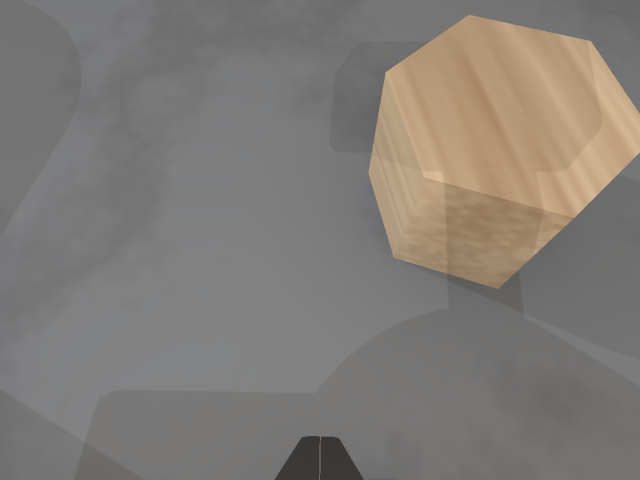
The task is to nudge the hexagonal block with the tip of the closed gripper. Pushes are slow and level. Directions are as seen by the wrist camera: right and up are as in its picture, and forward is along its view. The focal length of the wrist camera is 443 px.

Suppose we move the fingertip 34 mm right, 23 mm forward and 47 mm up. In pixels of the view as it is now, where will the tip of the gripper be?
[449, 224]

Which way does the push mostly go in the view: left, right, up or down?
up

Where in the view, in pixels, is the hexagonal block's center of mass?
[484, 158]

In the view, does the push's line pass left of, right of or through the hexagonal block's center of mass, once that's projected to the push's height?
Through it

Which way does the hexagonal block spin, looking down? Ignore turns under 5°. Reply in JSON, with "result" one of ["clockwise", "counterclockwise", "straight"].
{"result": "straight"}
